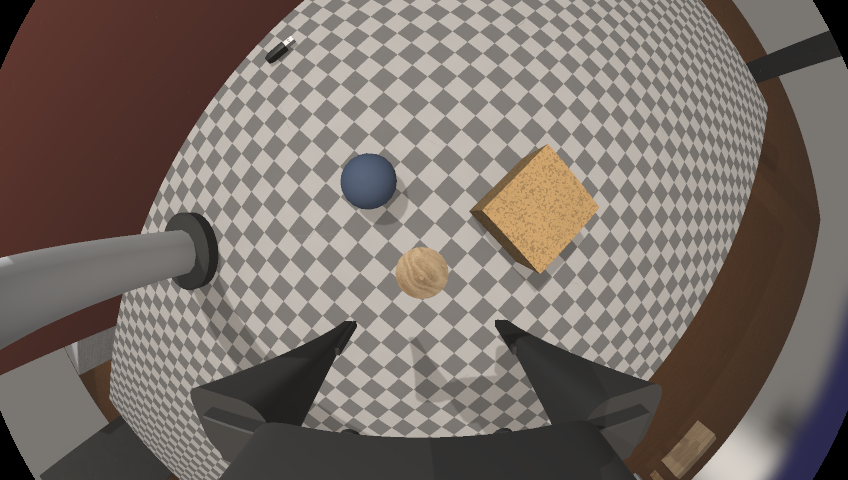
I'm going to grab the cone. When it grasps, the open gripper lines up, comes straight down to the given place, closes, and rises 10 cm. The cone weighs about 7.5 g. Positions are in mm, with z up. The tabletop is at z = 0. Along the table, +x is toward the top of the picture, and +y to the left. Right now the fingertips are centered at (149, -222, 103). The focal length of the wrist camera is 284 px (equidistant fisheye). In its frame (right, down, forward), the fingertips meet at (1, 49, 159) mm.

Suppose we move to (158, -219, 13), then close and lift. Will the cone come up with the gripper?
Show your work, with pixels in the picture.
Open fingertips: (376, 276) and (467, 276)
Their height above the table: 13 mm
Way in: clear.
The fingers overlap it by 6 mm from their tips.
They meet a corner or a slope.
That's too steep for friction to hold.
Answer: No.

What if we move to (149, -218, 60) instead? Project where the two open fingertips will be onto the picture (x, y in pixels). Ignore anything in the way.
(365, 302) and (476, 301)

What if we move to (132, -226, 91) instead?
(368, 341) and (494, 339)

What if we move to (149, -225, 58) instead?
(374, 301) and (484, 300)

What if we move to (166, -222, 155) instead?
(325, 330) and (526, 328)
